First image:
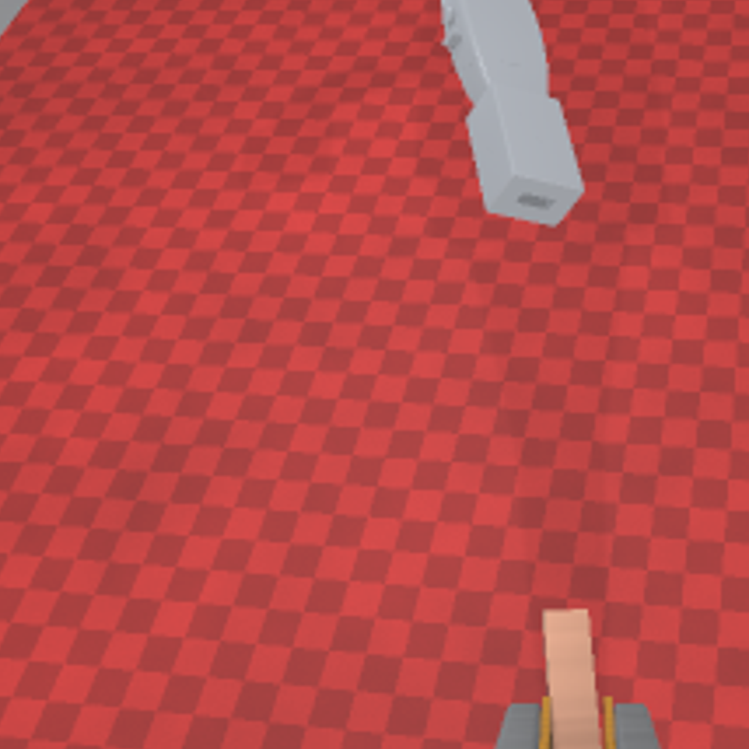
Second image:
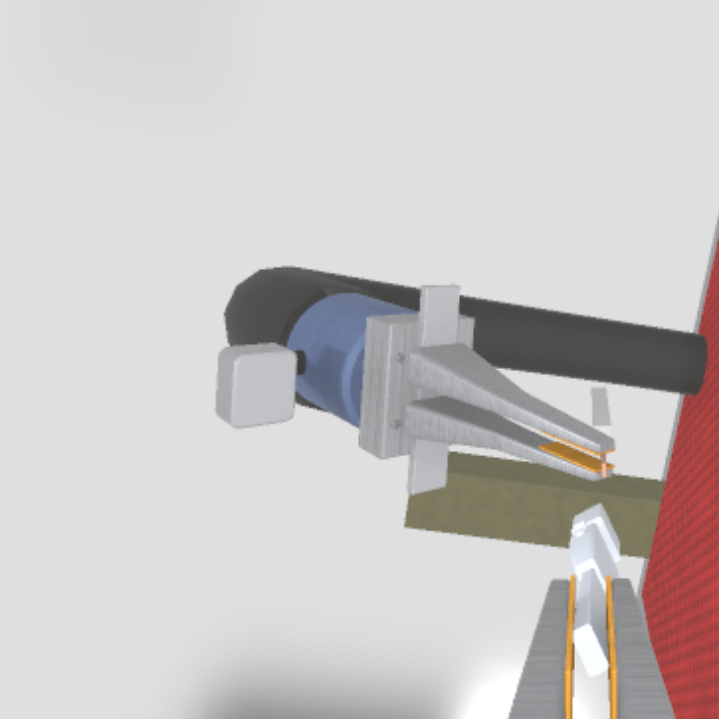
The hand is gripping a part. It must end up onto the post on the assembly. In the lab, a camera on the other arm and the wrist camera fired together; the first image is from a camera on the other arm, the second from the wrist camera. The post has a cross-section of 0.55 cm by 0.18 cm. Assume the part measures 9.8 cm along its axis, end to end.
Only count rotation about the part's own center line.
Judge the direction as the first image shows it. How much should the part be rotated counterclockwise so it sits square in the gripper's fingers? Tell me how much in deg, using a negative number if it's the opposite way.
26
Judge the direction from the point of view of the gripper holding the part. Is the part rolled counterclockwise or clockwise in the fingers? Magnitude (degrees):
Counterclockwise, 26°
